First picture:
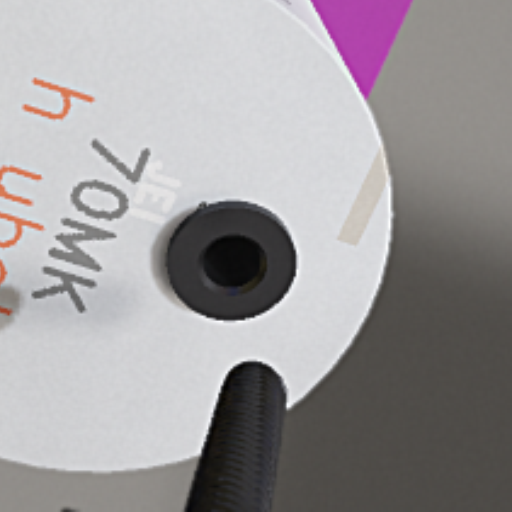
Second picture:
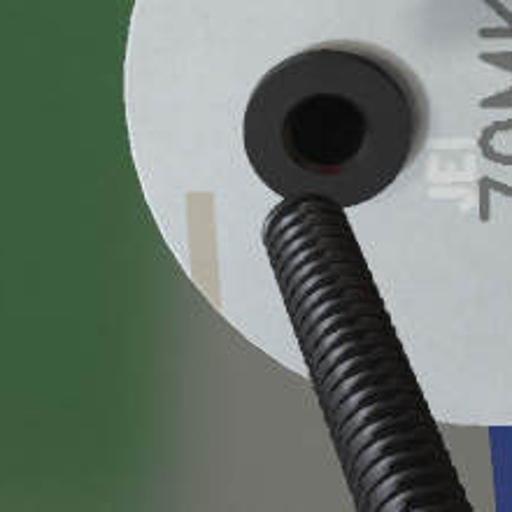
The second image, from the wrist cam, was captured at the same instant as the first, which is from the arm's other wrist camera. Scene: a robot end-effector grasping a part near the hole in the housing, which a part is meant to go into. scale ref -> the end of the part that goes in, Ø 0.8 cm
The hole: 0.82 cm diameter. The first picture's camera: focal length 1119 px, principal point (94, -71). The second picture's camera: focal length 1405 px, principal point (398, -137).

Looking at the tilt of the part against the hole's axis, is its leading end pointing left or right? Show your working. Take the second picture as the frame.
Leading end at (302, 222)
30 mm back along its center line: (407, 492)
If it were straight, that would be at (274, 444)
The difference has a component of 139.4 px right
At about 13.86 px/mm, that's 139.4 / 13.86 = 10.1 mm
Its rear end leans asin(10.1 / 30) = 20° that way, so its leading end points left
=> left
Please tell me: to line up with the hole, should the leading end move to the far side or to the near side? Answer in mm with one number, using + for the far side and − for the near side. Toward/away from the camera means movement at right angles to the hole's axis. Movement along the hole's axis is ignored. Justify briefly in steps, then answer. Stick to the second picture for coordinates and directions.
The second picture: leading end at (302, 222), hole at (326, 134)
The first picture: leading end at (254, 391), hole at (232, 265)
Let g be the gap along the axis, d the offset away from the second picture's camera, and s the offset to the right in the second picture
s ≈ -1.4 mm
In the second picture it looks 8.1 mm out along the axis: 0.46 g + 0.89 d + 0.01 s = 8.1
In the first picture it looks 14.8 mm out along the axis: 0.55 g - 0.64 d - 0.54 s = 14.8
Solving: g = 22.6 mm, d = -2.5 mm
=> 2.5
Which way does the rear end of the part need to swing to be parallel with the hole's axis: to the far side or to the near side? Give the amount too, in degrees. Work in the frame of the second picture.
near side, 10°
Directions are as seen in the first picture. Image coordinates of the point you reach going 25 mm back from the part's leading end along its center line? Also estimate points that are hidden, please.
(233, 487)
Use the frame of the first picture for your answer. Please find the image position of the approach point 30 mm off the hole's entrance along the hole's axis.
(263, 415)
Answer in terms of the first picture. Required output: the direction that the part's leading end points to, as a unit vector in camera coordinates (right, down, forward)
[0.22, 0.02, 0.97]
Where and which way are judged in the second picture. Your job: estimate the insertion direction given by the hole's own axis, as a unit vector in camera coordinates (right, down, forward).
[0.00, -0.28, 0.96]
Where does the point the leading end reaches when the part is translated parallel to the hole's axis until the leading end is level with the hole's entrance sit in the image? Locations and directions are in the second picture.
(316, 112)
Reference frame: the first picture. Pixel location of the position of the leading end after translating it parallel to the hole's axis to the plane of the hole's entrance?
(232, 283)
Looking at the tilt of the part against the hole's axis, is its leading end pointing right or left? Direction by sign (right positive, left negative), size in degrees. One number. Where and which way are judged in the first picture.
9
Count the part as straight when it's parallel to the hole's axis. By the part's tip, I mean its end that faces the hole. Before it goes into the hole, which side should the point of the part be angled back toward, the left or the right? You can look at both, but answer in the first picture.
It should be angled back toward the left.
